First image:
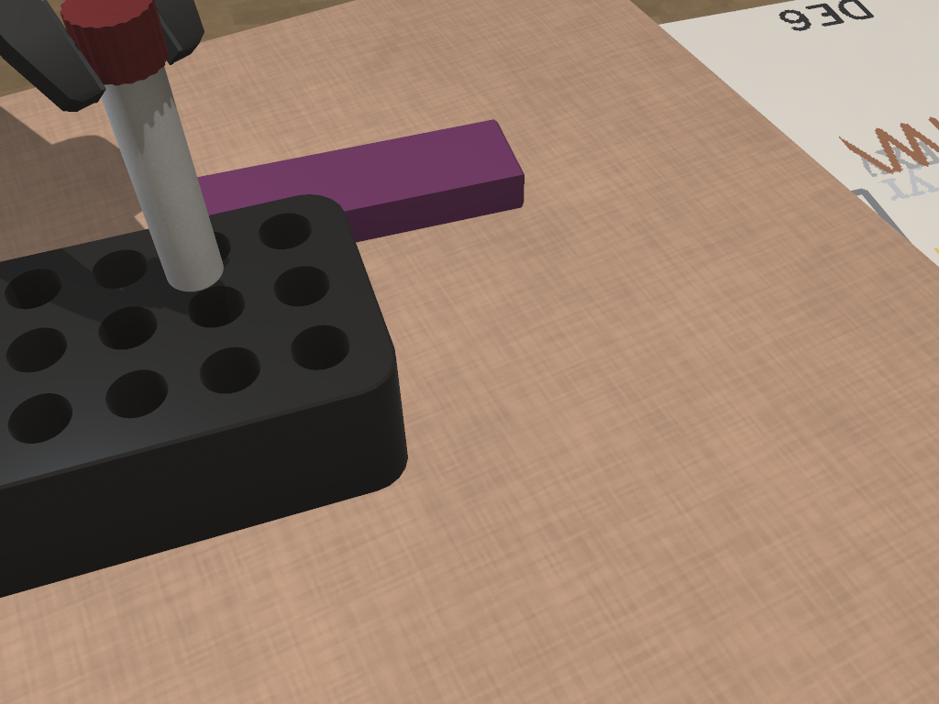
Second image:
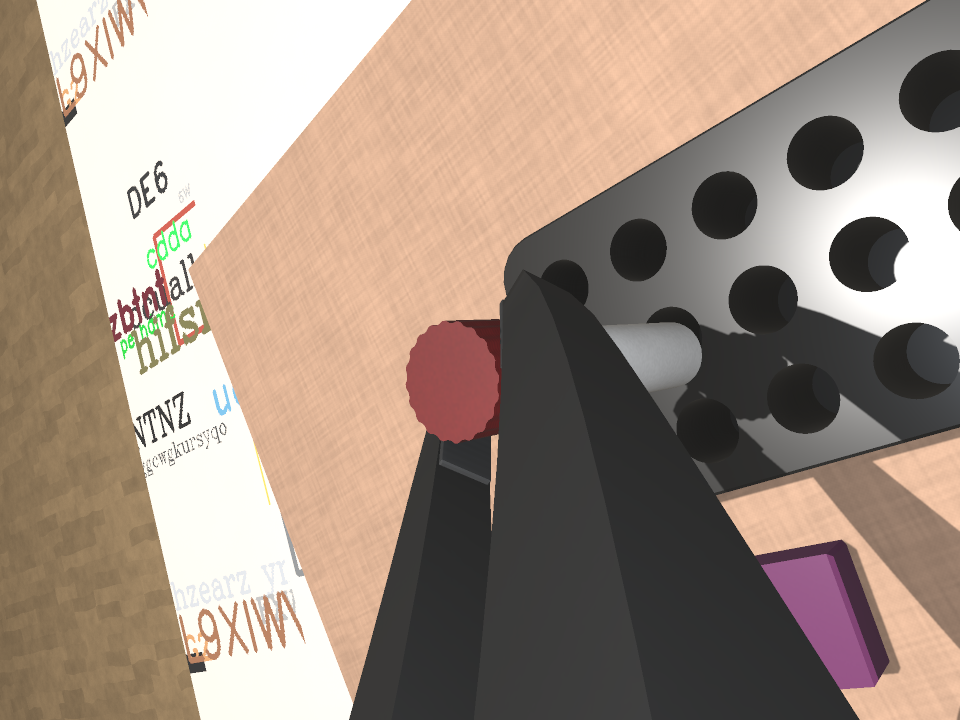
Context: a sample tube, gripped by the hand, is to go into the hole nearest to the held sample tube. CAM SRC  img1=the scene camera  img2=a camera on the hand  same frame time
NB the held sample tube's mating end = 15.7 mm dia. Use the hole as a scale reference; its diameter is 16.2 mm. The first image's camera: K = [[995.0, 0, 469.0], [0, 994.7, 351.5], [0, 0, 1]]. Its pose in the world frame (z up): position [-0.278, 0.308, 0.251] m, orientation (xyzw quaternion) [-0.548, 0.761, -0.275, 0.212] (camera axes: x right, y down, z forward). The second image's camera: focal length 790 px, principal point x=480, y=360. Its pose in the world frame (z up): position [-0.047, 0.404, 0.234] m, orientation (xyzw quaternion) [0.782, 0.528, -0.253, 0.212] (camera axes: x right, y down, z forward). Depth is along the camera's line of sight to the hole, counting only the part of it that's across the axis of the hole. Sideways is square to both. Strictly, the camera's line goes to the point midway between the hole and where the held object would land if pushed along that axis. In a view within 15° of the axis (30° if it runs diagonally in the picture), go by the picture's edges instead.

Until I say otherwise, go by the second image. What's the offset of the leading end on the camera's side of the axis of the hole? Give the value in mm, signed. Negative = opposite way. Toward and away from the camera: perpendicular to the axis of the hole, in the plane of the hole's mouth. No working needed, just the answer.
4.1
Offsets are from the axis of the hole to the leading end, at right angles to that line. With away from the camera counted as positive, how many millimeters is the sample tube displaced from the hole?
-4.1 mm
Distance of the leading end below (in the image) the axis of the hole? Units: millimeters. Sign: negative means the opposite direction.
4.0
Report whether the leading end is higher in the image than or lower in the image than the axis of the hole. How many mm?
lower, 4.0 mm
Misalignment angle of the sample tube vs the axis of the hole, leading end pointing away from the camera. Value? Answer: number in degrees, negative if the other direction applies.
0
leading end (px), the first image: x=195, y=273
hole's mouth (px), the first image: x=216, y=306
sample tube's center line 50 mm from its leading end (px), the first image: x=147, y=126
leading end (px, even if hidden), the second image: x=672, y=354
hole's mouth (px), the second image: x=671, y=338
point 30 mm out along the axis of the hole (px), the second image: x=613, y=344
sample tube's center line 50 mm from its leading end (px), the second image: x=560, y=368
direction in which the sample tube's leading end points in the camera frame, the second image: [0.62, -0.06, 0.78]
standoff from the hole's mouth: 9.4 mm
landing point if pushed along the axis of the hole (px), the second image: x=688, y=352
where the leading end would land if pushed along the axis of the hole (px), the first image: x=203, y=297
